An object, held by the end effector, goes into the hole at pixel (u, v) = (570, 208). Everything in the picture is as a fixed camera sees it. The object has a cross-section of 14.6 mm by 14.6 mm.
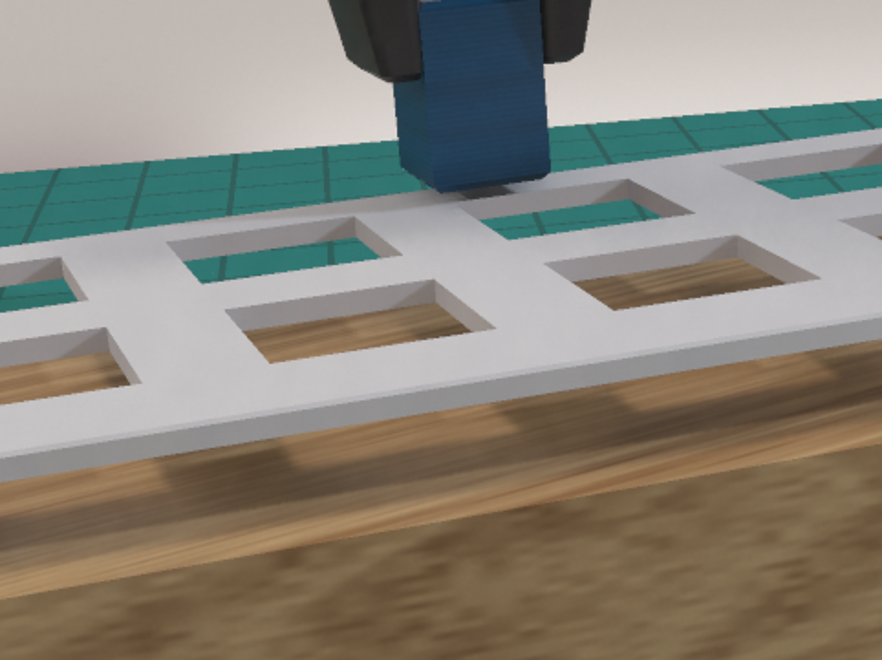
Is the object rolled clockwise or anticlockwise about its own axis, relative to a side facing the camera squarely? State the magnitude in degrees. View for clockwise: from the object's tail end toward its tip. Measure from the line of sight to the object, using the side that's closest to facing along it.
17° anticlockwise
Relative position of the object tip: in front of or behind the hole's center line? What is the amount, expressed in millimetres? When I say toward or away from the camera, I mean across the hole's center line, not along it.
14.2 mm behind
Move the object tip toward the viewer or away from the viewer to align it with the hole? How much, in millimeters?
14.2 mm toward
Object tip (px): [475, 177]
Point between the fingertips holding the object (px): [464, 64]
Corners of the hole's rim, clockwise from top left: [451, 202], [627, 178], [696, 213], [508, 240]
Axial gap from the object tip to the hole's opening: 1.4 mm
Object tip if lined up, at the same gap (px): [570, 195]
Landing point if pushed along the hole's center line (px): [476, 188]
